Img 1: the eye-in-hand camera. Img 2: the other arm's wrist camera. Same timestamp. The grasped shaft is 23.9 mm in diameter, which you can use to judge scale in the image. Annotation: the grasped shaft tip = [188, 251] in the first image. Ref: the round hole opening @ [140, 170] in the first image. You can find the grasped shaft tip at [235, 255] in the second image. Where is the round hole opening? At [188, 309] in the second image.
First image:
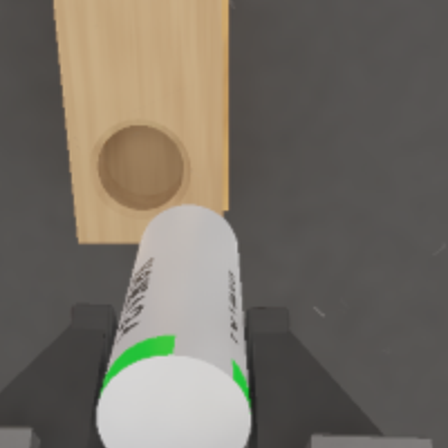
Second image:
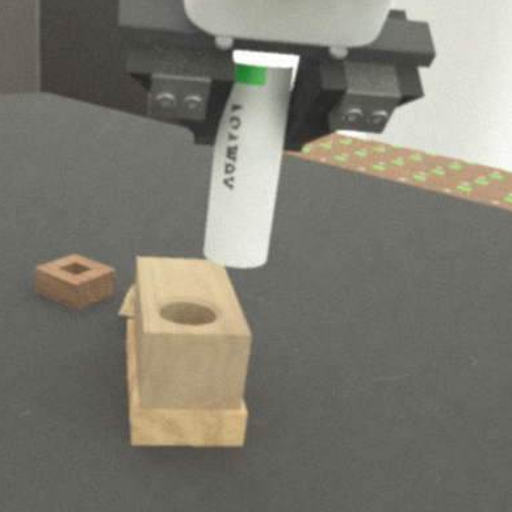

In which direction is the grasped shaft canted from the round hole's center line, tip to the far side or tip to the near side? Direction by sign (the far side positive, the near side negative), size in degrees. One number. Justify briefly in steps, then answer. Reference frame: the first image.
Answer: If it were straight, the grasped shaft would be seen about 22° from end-on
It's seen about 22° from end-on
Its tail end leans 22 - 22 = 0°
So: 0
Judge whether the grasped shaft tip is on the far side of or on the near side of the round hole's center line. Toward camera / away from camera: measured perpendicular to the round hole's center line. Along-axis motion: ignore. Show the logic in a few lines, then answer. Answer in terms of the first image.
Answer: The first image: tip at [188, 251], round hole at [140, 170]
The second image: tip at [235, 255], round hole at [188, 309]
Let g be the gap along the axis, d the offset away from the first image's camera, and s the offset to the right in the first image
s ≈ 16.6 mm
In the first image it looks 14.1 mm out along the axis: 0.29 g + 0.95 d - 0.14 s = 14.1
In the second image it looks 22.3 mm out along the axis: 0.9 g - 0.42 d - 0.04 s = 22.3
Solving: g = 29.4 mm, d = 8.3 mm
So: far side
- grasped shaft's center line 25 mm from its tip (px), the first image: [185, 295]
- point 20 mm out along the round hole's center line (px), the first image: [132, 192]
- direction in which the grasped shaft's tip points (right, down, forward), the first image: [0.03, -0.45, 0.89]
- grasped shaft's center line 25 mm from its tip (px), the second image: [242, 191]
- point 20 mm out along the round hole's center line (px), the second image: [192, 265]
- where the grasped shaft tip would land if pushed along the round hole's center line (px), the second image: [226, 324]
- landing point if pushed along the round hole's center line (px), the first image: [192, 212]
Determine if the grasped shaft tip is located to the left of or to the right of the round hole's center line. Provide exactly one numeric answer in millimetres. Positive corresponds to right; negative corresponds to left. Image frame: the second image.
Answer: 16.1
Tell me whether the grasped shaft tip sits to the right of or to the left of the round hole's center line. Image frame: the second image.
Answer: right
